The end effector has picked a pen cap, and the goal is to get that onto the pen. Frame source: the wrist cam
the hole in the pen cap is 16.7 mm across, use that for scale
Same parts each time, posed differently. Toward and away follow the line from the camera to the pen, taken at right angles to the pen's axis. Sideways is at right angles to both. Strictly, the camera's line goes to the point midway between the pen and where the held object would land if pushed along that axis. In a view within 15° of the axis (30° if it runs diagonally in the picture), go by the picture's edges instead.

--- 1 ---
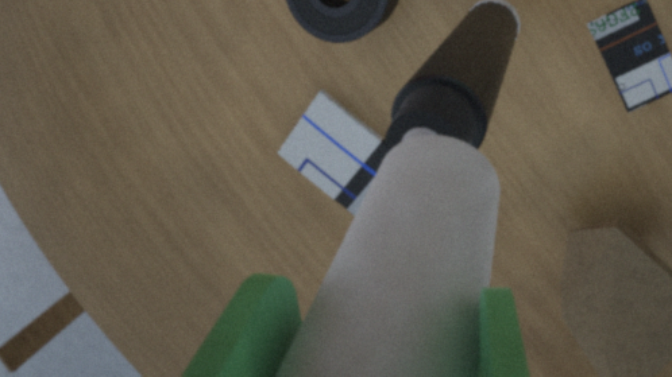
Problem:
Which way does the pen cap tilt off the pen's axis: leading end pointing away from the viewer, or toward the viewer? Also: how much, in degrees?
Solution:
Toward, 3.5°
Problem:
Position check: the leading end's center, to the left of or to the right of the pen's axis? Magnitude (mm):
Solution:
Right, 5.3 mm

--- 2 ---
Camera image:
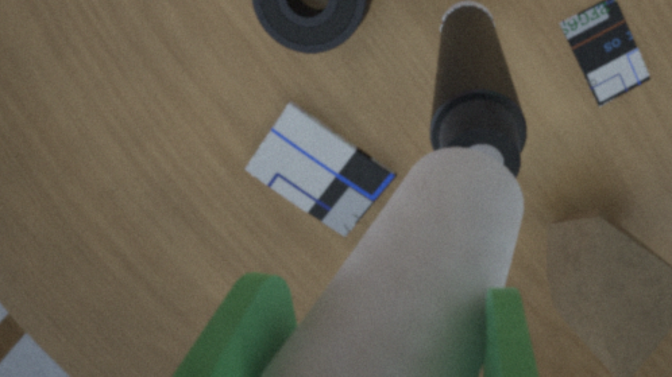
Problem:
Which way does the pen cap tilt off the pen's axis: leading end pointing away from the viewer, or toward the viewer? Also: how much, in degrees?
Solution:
Away, 1.1°
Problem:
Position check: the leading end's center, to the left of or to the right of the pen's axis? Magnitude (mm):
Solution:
Left, 3.5 mm
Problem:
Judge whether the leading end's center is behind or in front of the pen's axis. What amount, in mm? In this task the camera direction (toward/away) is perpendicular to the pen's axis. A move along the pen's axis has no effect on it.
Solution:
In front, 0.7 mm

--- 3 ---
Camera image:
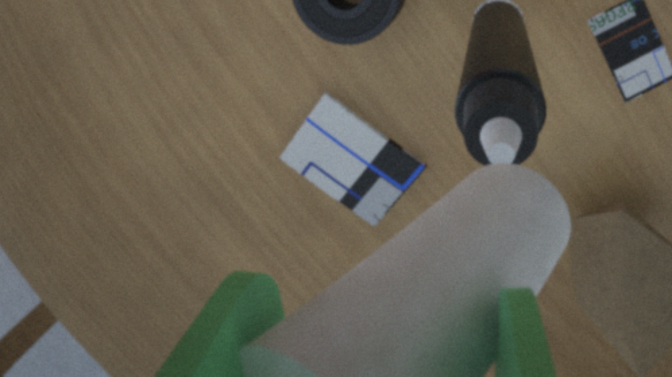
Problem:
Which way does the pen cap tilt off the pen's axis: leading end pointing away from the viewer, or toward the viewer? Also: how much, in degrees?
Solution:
Away, 4.9°
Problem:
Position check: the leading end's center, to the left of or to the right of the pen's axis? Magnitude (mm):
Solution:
Right, 1.4 mm
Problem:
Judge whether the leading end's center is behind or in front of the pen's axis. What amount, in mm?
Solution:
Behind, 4.2 mm

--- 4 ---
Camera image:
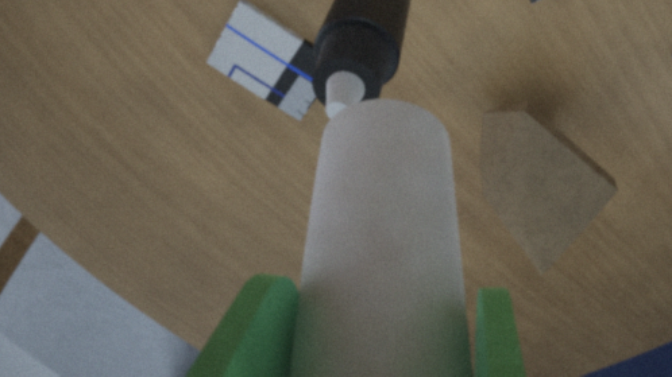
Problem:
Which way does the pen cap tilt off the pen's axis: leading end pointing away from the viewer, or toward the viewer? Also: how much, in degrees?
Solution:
Toward, 3.1°
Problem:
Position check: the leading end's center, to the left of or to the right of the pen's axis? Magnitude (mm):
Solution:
Right, 9.2 mm
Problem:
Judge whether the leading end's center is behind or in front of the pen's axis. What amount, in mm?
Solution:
In front, 12.0 mm

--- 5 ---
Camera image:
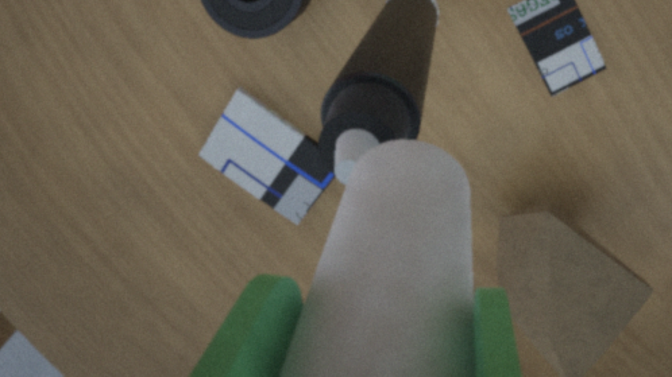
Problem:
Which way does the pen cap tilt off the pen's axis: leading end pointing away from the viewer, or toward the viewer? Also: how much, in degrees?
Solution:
Toward, 1.0°
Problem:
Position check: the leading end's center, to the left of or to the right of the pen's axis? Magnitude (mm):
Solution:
Right, 9.9 mm
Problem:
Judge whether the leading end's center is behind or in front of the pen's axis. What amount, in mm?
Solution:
Behind, 0.2 mm

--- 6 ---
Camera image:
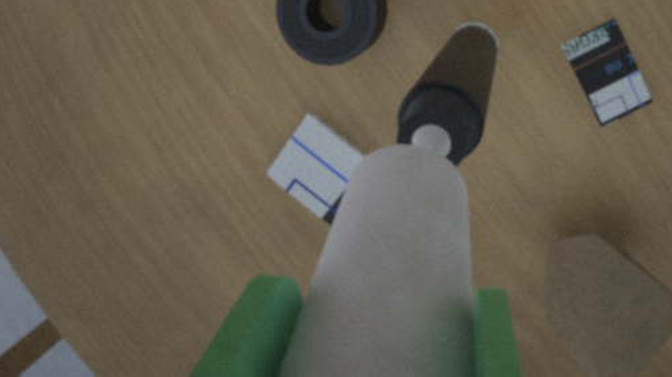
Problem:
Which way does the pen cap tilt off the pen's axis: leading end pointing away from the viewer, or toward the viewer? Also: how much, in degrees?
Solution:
Toward, 2.0°
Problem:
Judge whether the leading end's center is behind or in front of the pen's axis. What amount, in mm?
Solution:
0.0 mm

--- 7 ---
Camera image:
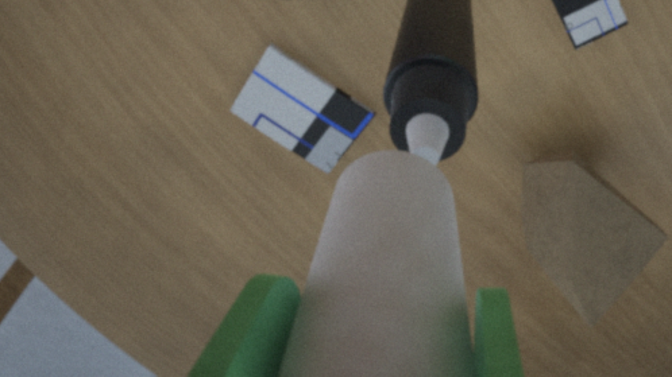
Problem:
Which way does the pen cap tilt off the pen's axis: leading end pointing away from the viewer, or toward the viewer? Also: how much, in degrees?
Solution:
Away, 11.7°
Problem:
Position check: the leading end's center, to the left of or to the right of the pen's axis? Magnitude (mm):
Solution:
Left, 4.3 mm
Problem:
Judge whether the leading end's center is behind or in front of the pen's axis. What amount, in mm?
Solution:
Behind, 2.8 mm

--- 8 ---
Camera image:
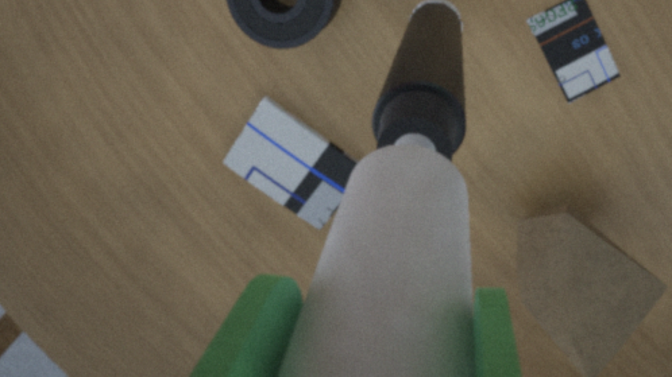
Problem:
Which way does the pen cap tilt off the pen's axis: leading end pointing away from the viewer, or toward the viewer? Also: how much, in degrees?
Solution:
0.0°
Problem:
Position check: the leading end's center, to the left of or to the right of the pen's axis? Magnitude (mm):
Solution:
0.0 mm
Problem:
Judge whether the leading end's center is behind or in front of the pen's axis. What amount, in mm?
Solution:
0.0 mm
